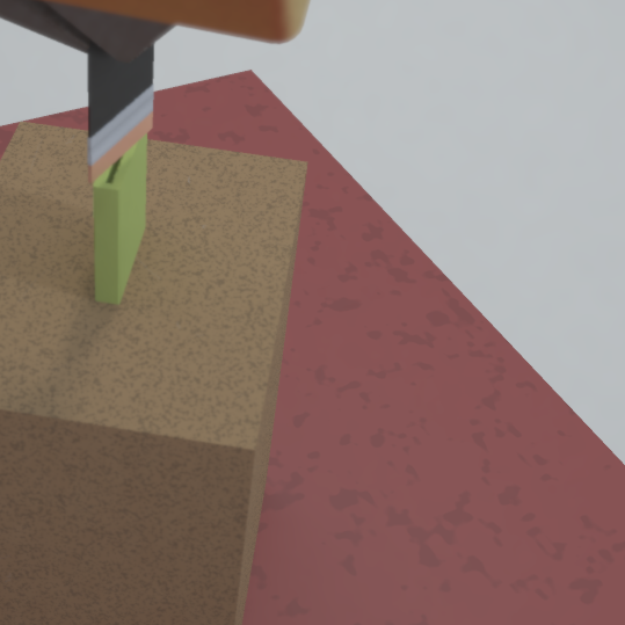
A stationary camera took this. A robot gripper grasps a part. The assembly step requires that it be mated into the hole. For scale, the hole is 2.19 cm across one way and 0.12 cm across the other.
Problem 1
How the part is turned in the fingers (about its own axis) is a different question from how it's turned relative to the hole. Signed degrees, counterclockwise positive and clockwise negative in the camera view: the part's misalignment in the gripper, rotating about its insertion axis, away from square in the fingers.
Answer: -13°

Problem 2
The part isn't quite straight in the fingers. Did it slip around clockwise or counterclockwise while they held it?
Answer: It slipped around clockwise, 13 degrees.

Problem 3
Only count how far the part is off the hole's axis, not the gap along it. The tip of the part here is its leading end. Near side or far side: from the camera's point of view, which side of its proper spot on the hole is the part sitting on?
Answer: Near side

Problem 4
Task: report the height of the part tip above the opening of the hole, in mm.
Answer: 2.8 mm

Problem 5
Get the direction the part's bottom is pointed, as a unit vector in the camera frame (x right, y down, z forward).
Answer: [-0.07, 0.73, 0.68]

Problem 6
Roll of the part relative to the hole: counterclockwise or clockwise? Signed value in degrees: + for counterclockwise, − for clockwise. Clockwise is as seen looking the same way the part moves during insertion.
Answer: -20

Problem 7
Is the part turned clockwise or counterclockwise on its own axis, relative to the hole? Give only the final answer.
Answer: clockwise

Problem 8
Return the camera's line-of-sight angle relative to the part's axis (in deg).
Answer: 54°

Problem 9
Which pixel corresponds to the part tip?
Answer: [121, 154]

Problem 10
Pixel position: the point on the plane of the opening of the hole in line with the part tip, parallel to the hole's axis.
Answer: [121, 166]

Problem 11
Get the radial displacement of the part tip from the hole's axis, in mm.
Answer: 5.6 mm
